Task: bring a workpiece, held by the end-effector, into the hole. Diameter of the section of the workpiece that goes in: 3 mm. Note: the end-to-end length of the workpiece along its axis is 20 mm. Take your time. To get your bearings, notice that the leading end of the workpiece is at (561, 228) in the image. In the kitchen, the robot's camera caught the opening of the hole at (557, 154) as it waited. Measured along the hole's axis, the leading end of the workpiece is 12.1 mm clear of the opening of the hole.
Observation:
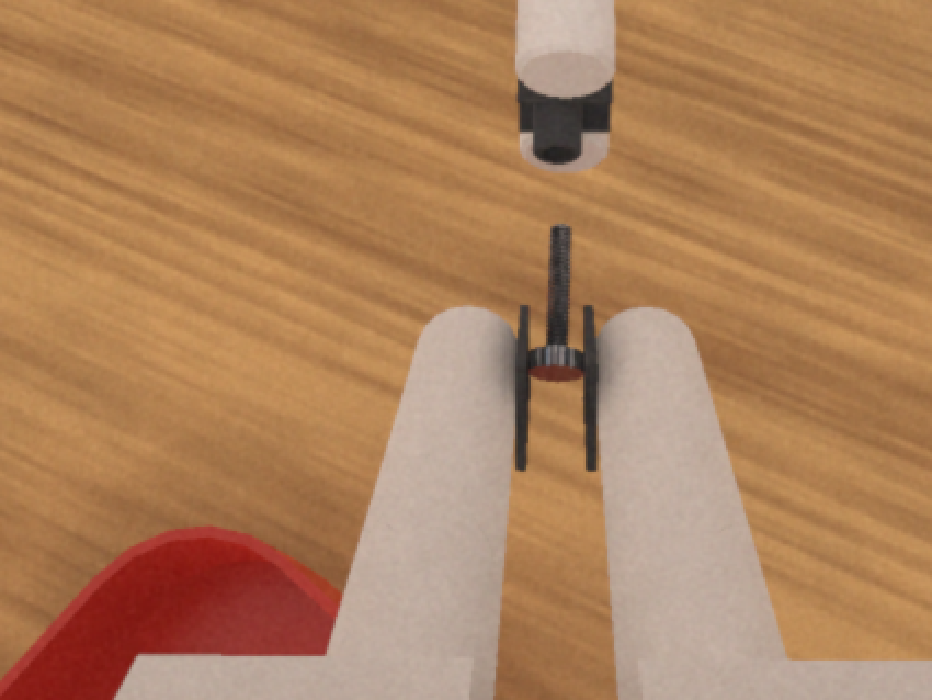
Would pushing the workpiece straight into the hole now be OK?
Not yet. Shift the workpiece 1 mm left and 2 mm away from the camera. Then slide it straight in.
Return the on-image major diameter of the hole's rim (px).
32 px
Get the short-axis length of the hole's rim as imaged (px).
15 px
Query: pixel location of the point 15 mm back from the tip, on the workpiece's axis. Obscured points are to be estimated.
(557, 336)
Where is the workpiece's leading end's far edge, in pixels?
(561, 232)
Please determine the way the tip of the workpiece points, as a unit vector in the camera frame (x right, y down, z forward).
[0.04, -0.89, 0.46]
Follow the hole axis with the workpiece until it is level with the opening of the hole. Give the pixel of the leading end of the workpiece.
(562, 147)
